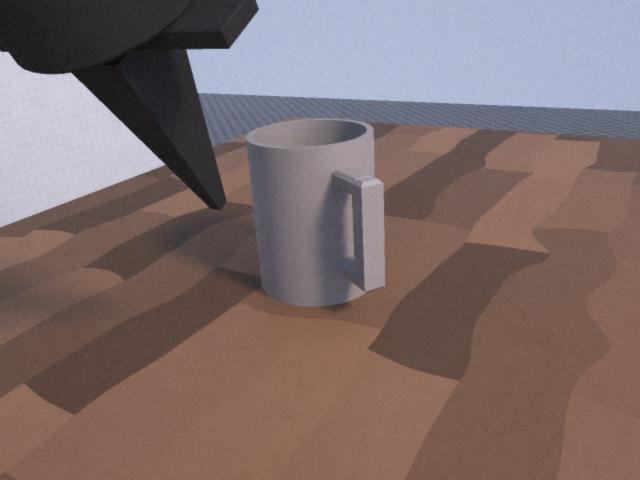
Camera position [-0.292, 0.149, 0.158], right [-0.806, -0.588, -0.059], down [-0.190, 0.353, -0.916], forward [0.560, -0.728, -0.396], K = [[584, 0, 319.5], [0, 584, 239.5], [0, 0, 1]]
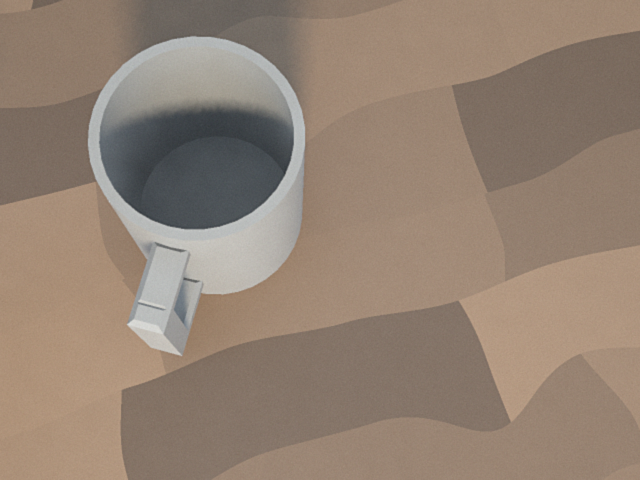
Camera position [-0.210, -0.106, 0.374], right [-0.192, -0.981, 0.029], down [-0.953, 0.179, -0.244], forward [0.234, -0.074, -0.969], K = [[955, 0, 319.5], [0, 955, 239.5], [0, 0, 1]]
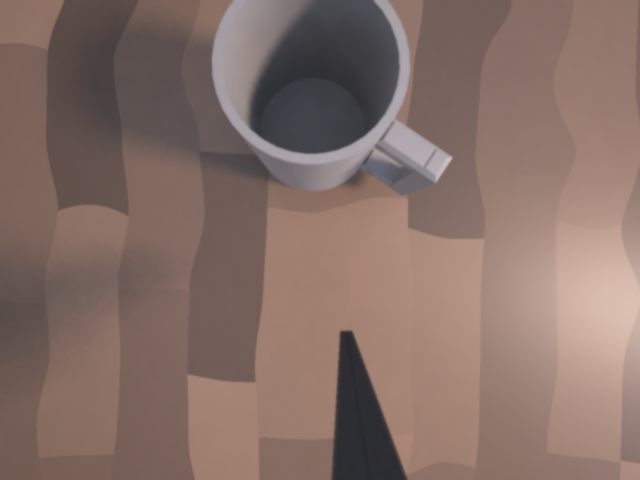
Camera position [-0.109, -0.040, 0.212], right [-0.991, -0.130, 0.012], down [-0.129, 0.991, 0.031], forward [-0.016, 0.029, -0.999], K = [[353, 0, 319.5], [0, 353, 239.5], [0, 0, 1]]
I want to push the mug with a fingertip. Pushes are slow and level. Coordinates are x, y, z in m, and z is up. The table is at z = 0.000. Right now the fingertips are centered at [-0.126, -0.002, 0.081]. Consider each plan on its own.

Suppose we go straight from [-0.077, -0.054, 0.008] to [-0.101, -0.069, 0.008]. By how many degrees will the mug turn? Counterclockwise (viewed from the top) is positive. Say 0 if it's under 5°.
11

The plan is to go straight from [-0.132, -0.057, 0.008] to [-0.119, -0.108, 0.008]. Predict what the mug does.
It slides, and turns counterclockwise by about 35° (seen from above).

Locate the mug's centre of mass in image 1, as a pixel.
[320, 221]

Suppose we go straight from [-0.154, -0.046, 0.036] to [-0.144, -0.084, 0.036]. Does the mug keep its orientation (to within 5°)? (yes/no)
no

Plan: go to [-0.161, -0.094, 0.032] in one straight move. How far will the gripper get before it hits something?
About 0.073 m

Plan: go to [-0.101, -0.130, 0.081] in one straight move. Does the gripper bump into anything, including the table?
Yes

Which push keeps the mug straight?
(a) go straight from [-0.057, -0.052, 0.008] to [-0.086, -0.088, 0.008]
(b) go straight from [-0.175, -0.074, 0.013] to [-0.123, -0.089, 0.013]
(b)
